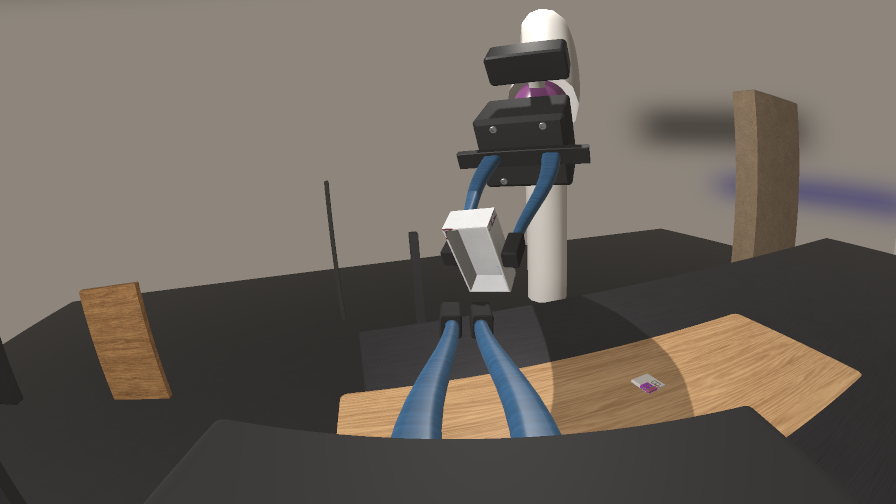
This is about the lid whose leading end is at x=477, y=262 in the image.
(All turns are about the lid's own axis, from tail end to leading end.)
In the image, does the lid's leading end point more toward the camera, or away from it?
toward

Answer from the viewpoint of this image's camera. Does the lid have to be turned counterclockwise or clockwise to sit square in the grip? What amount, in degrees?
clockwise, 4 deg

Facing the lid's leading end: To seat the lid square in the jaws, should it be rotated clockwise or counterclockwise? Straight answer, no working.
clockwise

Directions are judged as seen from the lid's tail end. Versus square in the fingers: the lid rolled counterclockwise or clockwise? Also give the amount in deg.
clockwise, 4 deg

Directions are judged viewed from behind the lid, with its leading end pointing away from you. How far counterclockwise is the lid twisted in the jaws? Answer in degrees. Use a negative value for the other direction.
-4
